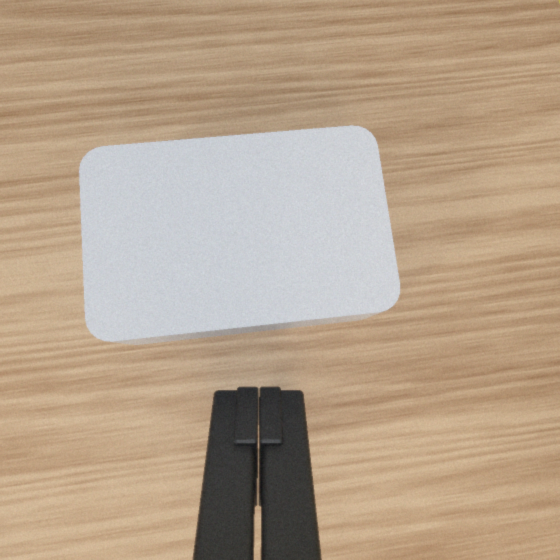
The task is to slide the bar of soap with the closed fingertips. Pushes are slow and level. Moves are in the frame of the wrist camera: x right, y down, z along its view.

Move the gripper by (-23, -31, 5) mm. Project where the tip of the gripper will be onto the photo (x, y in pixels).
(176, 304)

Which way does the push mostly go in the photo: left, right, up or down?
up

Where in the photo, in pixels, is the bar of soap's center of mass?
(240, 239)

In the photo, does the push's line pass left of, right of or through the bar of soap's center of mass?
Left of it

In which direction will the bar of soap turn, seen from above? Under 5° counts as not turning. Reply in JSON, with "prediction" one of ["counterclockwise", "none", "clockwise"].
{"prediction": "clockwise"}

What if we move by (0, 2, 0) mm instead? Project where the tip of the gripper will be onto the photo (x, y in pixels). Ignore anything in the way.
(258, 426)

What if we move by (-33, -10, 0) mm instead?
(136, 380)

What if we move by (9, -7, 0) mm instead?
(292, 391)

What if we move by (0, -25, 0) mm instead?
(258, 325)

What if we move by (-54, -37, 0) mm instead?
(60, 284)
